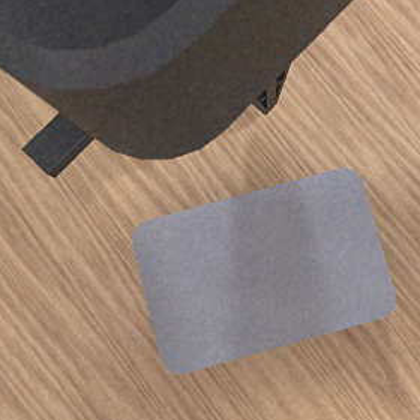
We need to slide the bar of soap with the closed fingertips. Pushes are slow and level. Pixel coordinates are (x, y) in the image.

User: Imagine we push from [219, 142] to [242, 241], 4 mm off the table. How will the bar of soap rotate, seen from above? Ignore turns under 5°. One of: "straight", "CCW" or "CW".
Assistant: CCW
